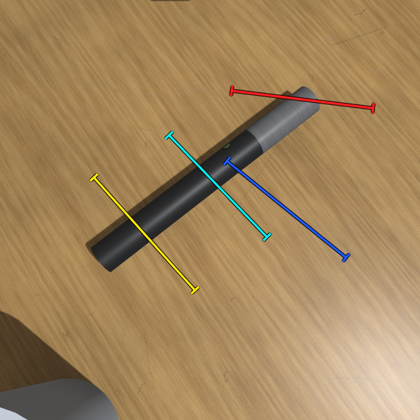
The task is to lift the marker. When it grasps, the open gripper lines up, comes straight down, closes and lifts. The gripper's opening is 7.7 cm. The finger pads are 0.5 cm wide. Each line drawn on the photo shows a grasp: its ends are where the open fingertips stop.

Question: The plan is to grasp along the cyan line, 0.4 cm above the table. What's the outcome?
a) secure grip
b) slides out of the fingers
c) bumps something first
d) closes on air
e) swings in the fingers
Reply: a
